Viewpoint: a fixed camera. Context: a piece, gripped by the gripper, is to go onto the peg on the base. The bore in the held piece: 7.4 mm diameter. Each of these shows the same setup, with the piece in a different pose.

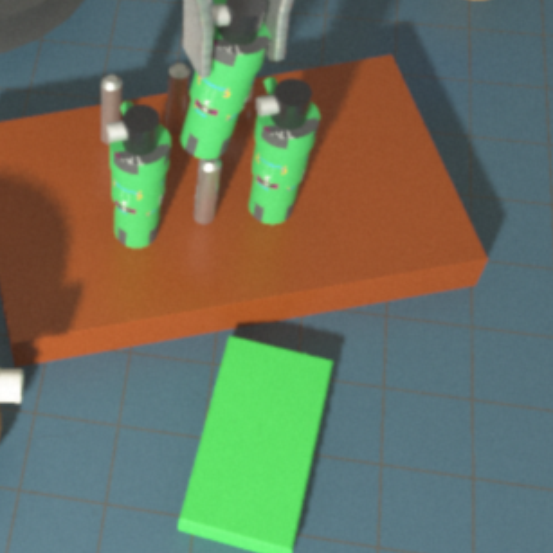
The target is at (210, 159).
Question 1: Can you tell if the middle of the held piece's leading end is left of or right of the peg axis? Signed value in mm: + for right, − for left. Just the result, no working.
-2.7
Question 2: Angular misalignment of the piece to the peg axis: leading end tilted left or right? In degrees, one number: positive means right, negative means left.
-7
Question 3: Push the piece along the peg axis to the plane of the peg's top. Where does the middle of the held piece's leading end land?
(202, 156)

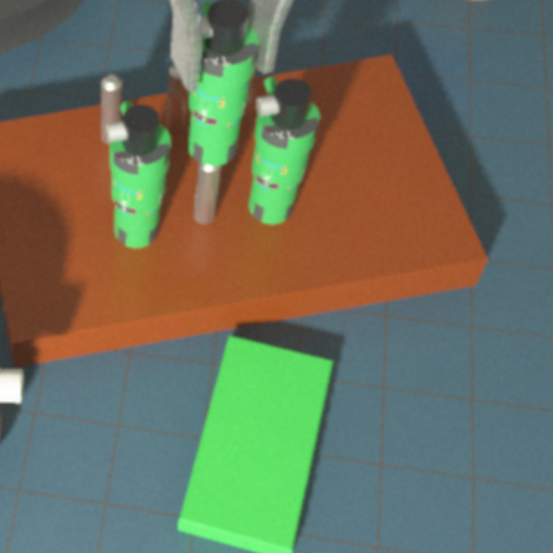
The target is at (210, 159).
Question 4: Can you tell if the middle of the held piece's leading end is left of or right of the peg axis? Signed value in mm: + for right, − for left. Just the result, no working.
0.1
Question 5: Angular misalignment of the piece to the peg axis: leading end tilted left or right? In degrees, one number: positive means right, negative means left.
0
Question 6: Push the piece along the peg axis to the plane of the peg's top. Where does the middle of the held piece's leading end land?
(211, 159)

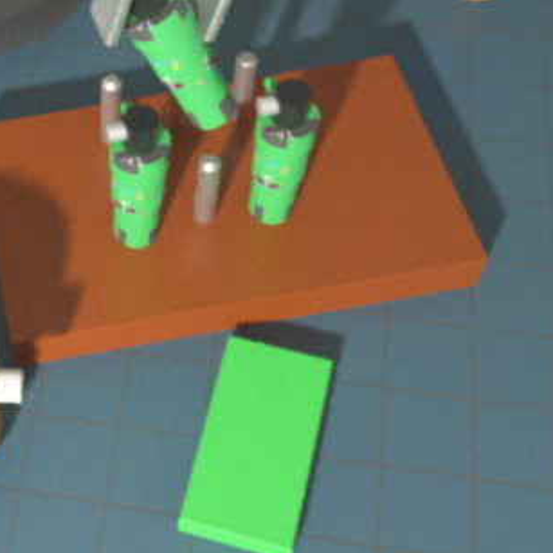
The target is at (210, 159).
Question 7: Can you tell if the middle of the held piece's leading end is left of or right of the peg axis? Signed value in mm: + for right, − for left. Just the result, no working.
-0.8
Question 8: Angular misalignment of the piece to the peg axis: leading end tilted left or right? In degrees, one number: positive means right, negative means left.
26
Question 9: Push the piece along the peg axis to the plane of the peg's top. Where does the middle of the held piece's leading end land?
(208, 155)

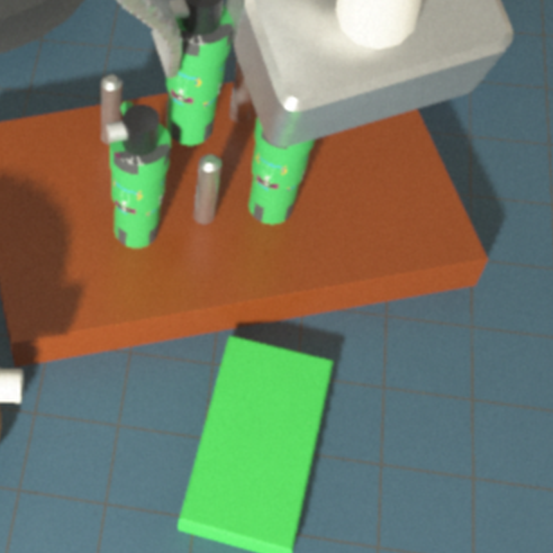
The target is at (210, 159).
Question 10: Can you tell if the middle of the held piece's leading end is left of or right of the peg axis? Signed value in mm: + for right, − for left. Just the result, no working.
-7.8
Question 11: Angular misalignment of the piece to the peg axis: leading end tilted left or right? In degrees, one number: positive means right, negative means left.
0
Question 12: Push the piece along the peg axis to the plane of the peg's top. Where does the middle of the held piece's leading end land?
(189, 133)

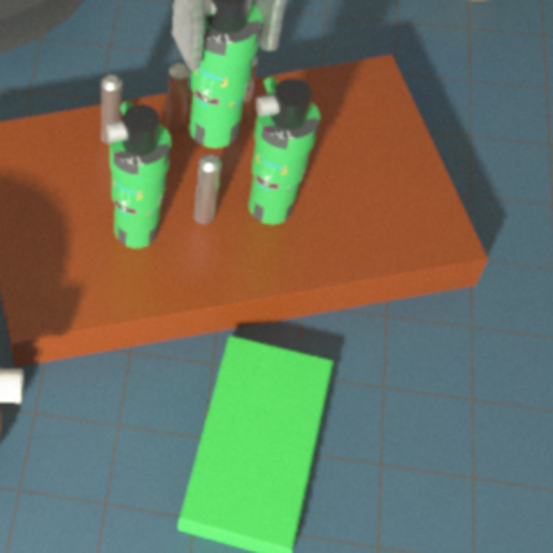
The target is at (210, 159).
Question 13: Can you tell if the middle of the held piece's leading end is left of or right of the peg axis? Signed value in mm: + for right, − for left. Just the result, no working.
0.0
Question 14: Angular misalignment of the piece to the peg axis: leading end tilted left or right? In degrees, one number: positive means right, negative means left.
0
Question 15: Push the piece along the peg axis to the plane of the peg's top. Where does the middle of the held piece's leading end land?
(210, 159)
